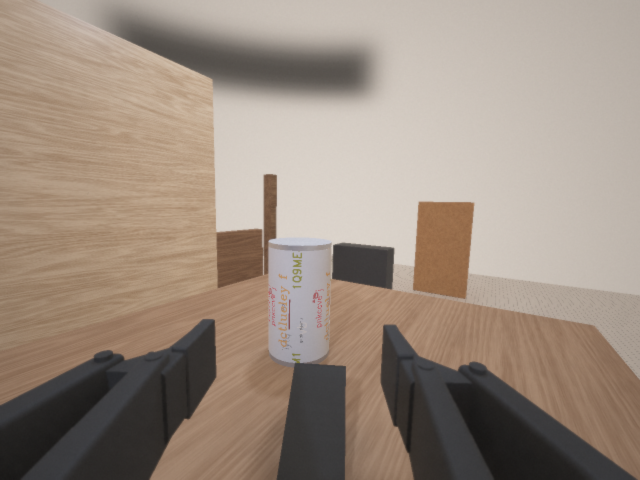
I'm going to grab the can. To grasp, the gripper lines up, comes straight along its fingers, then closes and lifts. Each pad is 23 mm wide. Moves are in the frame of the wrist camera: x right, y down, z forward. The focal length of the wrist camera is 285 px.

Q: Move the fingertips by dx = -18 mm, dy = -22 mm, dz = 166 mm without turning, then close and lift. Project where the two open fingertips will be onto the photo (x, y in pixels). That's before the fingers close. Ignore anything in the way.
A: (259, 263) and (327, 264)

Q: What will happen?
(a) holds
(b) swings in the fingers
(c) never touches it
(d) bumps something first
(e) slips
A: e

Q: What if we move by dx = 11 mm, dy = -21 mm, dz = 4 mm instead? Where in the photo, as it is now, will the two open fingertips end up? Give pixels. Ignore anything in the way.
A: (245, 296) and (404, 300)

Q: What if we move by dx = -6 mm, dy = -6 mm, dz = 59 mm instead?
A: (242, 302) and (351, 305)

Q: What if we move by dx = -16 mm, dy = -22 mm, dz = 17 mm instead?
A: (194, 288) and (339, 292)

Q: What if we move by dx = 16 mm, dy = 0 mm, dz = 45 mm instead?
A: (272, 318) and (391, 321)

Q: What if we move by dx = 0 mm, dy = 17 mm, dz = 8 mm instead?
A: (223, 379) and (377, 384)

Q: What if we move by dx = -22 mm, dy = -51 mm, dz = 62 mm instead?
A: (217, 230) and (325, 232)

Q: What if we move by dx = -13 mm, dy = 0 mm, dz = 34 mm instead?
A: (215, 324) and (343, 328)

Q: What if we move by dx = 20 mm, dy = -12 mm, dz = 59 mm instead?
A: (283, 292) and (393, 295)
